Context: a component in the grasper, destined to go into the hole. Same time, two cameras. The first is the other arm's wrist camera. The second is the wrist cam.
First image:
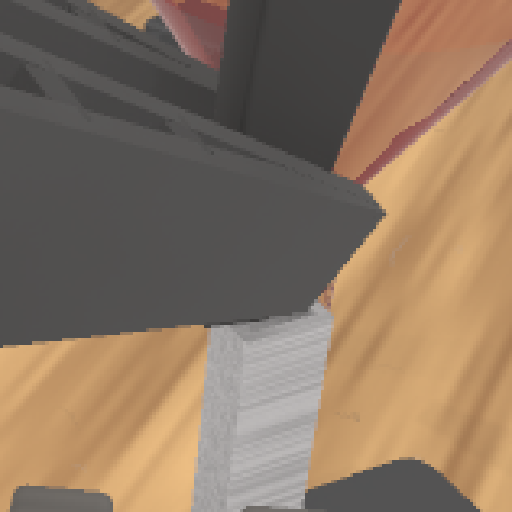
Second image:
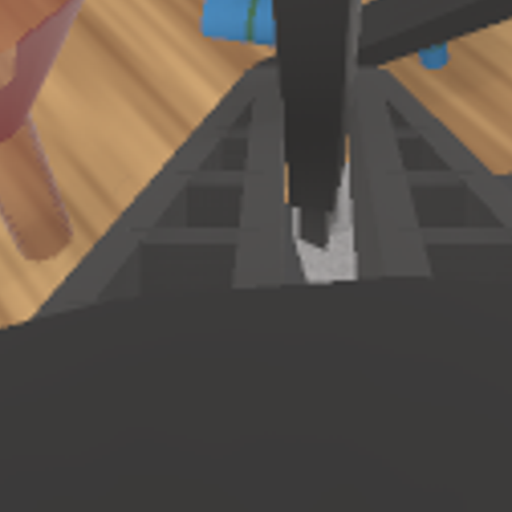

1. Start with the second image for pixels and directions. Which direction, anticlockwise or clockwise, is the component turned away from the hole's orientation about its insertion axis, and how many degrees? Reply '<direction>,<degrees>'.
clockwise,11

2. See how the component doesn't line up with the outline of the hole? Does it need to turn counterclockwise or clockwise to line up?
counterclockwise

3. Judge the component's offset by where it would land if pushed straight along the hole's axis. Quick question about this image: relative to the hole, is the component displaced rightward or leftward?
It's displaced leftward.

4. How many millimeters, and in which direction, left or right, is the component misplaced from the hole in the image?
1 mm, left

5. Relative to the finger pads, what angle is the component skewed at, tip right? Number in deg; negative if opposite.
0

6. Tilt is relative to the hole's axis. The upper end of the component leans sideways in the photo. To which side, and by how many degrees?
Right, 11°

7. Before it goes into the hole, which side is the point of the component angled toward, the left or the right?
It's angled toward the left.

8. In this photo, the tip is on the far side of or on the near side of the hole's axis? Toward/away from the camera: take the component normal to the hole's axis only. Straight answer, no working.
near side

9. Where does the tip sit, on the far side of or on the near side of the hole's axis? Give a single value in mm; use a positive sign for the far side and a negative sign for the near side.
-5

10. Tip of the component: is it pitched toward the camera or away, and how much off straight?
Away, 3°

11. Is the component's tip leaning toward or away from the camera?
It's leaning away from the camera.

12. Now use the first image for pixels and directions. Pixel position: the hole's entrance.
[272, 312]

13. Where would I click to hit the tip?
[229, 312]

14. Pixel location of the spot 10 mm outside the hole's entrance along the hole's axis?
[283, 228]

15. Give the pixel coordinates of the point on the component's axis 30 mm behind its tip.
[294, 66]

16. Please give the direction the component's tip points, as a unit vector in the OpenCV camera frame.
[-0.07, 0.69, 0.72]

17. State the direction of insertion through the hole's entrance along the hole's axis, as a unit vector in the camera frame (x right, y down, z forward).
[0.00, 0.81, 0.59]

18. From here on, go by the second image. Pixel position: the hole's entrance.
[321, 199]

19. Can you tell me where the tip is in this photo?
[317, 226]

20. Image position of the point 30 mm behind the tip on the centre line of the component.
[319, 37]

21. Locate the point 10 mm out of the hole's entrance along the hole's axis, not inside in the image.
[306, 141]

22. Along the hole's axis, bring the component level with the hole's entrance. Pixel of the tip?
[318, 233]

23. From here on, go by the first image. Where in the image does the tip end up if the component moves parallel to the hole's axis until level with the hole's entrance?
[228, 322]

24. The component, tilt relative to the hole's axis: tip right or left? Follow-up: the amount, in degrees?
left, 6°

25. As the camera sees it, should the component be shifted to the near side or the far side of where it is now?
the far side
